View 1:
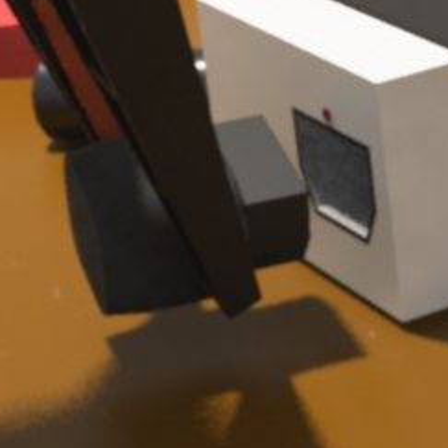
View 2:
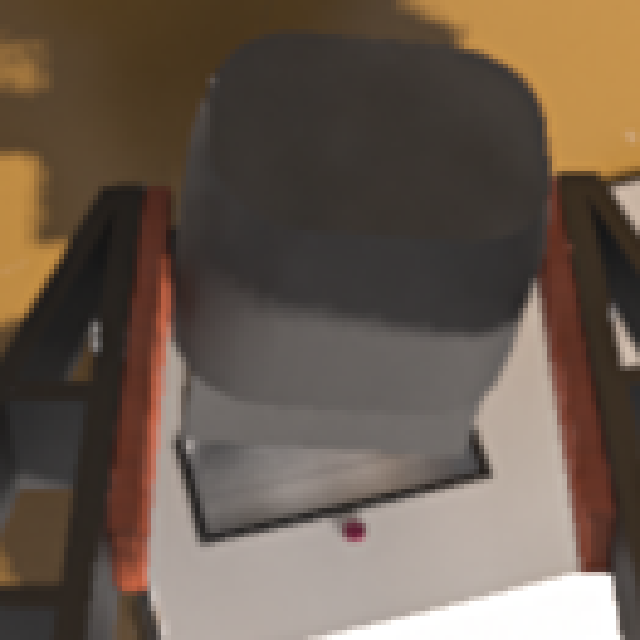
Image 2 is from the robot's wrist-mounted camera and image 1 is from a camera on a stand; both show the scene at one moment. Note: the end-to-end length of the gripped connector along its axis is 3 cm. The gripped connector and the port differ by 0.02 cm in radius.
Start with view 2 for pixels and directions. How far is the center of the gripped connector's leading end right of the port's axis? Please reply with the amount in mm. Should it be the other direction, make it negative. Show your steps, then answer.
Leading end at (320, 378), port at (322, 431)
Gap along the axis ≈ 8.0 mm
Pushed straight in, it lands at (323, 431)
Its miss has a component of 0.6 px right
Scale that way ≈ 12.24 px/mm
Offset = 0.6 / 12.24 = 0.0 mm
=> 0.0

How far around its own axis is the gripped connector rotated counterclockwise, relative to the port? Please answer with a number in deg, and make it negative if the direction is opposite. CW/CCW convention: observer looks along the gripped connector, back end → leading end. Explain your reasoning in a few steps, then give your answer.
Across its leading end, its midline runs from (182, 368) to (457, 387)
Matched to the port, that would run from (185, 395) to (451, 361)
So it's rolled about 14° clockwise
=> -14

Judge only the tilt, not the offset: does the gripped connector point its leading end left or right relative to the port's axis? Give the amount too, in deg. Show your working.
Leading end at (320, 378)
30 mm back along its center line: (381, 133)
If it were straight, that would be at (308, 141)
The difference has a component of 74.2 px right
At about 14.44 px/mm, that's 74.2 / 14.44 = 5.1 mm
Its back end leans asin(5.1 / 30) = 10° that way, so its leading end points left
=> 10 degrees left

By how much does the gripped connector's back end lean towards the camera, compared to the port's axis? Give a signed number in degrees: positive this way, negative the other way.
-1

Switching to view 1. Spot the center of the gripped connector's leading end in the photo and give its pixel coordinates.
(286, 191)

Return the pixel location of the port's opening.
(335, 177)

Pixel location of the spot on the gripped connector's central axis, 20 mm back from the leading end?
(153, 220)

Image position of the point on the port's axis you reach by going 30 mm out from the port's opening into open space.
(148, 233)

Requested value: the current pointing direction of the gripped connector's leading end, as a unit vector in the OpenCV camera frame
[0.94, -0.19, 0.30]

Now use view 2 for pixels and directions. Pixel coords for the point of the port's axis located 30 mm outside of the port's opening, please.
(311, 211)

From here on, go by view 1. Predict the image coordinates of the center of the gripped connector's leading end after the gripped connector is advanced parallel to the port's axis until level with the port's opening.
(335, 177)
